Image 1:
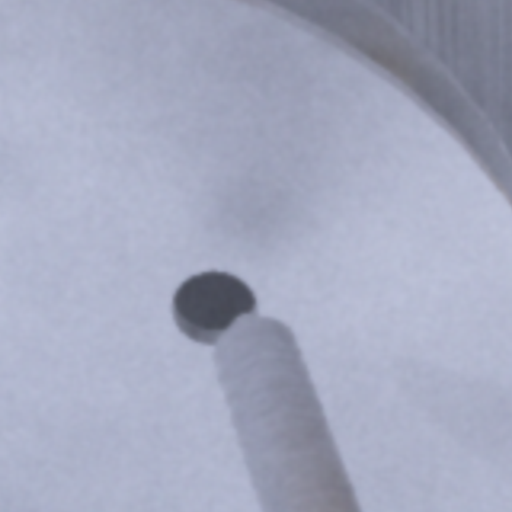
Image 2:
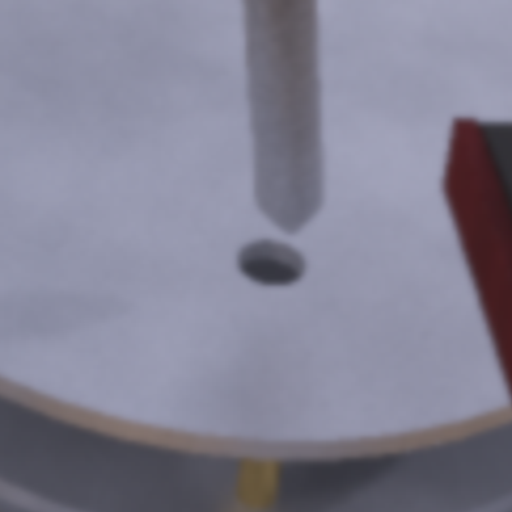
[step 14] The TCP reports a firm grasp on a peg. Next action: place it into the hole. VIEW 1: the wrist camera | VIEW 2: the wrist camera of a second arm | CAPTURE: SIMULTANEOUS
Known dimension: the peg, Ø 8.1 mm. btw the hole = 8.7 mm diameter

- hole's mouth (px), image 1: (214, 308)
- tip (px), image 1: (246, 325)
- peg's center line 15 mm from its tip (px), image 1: (276, 413)
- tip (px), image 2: (290, 226)
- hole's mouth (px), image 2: (271, 262)
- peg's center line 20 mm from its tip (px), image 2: (285, 104)
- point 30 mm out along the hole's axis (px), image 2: (299, 70)
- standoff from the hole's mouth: 10.4 mm
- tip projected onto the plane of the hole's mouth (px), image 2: (281, 290)
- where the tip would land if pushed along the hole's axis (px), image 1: (245, 273)
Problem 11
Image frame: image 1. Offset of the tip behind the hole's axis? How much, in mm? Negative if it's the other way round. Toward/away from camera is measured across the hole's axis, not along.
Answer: -4.1
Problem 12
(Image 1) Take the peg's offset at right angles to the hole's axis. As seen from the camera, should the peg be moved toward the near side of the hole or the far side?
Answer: far
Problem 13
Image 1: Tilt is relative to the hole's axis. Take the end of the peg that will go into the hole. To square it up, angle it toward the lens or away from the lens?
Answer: Away from the lens
